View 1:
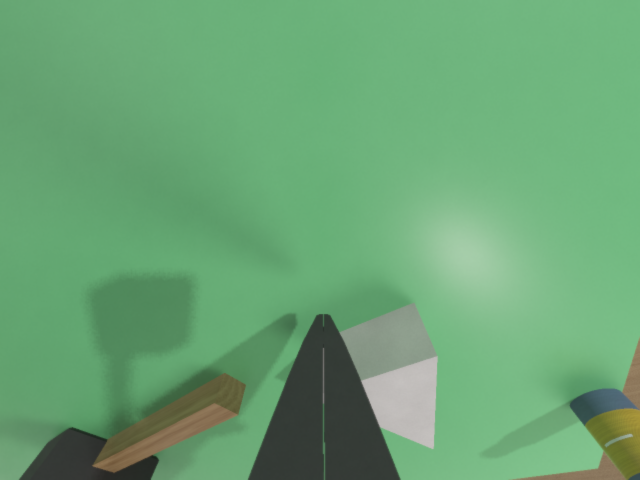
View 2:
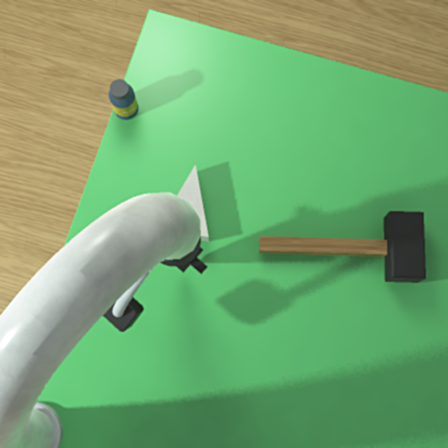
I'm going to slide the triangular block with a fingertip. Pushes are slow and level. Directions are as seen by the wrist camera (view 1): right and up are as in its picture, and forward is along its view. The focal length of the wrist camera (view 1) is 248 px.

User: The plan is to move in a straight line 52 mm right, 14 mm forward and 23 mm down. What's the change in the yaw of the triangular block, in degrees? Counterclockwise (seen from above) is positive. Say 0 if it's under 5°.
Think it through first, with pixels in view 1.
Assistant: The push goes from (323, 318) to (414, 352).
In view 1, it goes mostly right.
The center of mass is at (387, 377). Projected to the push's height, it's at (389, 385).
The push's line passes above the center of mass.
Pushing right, above the center of mass, turns it clockwise.
Answer: -21
